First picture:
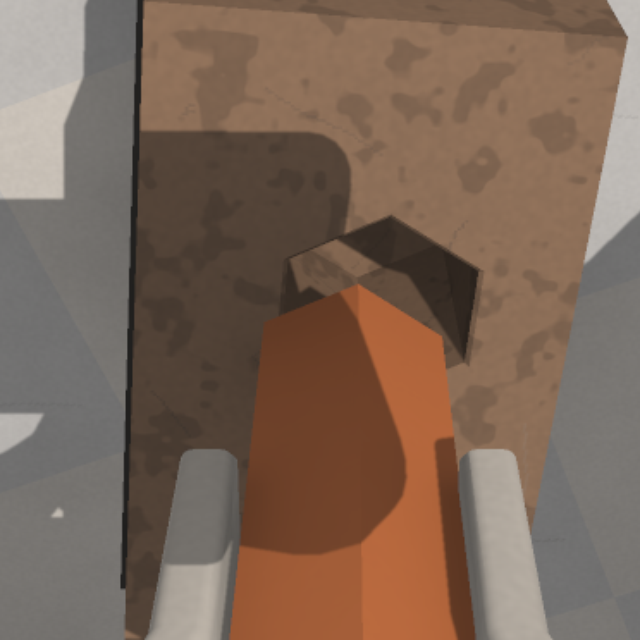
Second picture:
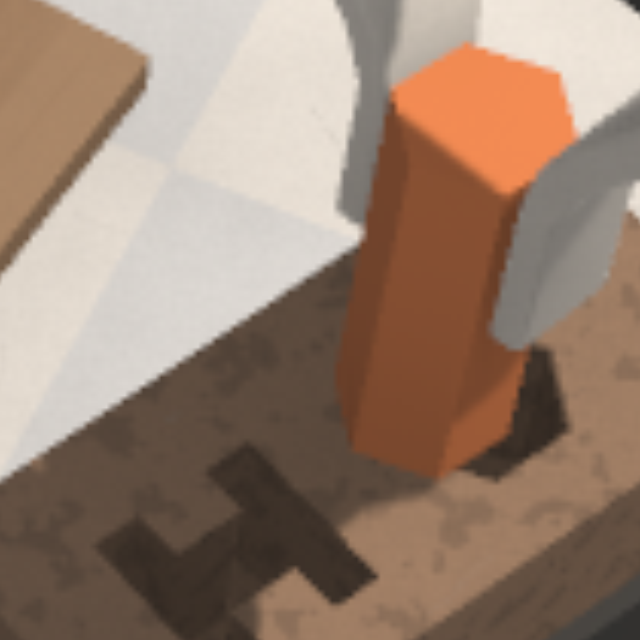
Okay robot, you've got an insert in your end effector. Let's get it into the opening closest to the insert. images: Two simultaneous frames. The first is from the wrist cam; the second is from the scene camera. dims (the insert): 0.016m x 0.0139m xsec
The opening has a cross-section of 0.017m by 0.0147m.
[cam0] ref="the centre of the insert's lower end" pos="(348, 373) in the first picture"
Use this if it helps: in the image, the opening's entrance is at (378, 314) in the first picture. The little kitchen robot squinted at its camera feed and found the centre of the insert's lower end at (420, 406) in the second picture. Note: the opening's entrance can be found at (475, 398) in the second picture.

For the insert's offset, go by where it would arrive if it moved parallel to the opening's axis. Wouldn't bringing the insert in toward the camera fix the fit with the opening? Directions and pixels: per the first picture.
Yes
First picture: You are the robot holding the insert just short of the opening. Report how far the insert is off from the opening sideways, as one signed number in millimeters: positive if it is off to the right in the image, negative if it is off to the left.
-2.7 mm
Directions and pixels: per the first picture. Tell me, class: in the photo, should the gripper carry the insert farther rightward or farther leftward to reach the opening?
It should carry it farther rightward.
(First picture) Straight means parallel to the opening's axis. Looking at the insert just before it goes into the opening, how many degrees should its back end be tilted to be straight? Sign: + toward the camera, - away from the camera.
-3.6°
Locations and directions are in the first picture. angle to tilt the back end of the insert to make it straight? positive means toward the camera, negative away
-3.6°
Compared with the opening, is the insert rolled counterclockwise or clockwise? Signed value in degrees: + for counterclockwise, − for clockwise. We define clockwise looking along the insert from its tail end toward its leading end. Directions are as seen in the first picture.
0.0
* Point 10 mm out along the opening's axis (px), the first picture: (386, 390)
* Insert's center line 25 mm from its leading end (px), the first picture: (348, 585)
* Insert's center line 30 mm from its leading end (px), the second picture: (468, 192)
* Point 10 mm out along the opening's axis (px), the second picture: (490, 336)
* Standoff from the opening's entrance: 1.1 mm
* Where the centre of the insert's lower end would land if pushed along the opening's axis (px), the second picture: (418, 412)
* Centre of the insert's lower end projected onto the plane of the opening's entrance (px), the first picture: (348, 365)
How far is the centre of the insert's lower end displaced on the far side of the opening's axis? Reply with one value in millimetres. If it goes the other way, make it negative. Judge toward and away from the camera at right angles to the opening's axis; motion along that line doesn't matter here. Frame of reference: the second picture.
-2.7
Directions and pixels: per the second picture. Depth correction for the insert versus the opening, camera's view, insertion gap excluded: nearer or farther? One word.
farther
